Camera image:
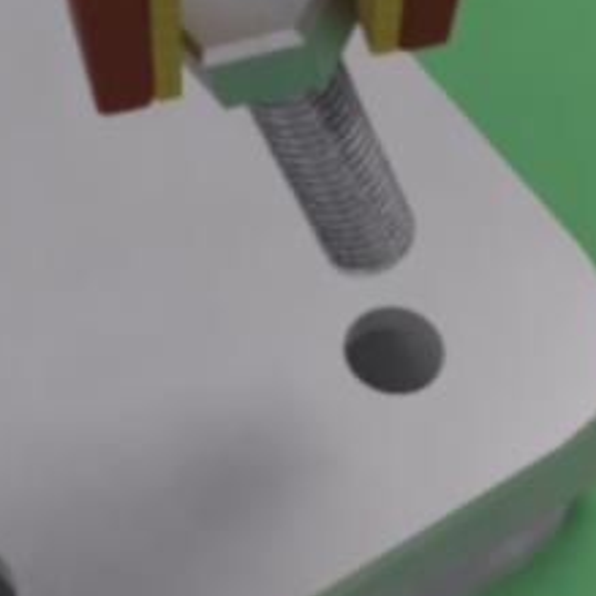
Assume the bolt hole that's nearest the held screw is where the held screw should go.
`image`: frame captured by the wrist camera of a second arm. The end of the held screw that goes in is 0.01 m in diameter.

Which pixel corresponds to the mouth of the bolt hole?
(394, 350)
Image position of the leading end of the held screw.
(368, 236)
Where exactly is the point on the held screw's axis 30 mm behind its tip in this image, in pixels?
(283, 59)
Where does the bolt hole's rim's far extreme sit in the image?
(401, 307)
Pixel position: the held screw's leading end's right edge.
(415, 236)
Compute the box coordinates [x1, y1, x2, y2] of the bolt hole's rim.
[343, 306, 444, 394]
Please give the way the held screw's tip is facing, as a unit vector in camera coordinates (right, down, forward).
[0.31, 0.61, 0.73]
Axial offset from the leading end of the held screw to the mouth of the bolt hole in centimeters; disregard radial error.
2.4 cm
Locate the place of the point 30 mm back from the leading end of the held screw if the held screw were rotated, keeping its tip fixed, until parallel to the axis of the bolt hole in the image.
(398, 49)
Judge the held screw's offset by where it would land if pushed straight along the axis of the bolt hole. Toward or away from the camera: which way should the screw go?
Away from the camera
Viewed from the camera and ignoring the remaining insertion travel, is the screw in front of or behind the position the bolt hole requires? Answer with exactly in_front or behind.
in_front
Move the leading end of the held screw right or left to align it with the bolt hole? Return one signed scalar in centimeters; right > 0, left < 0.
0.5
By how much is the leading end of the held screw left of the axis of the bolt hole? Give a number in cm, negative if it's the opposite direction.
0.5
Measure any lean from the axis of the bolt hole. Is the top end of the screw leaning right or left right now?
Left
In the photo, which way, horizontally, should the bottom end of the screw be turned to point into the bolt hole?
Left
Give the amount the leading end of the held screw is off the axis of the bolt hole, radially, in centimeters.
0.5 cm
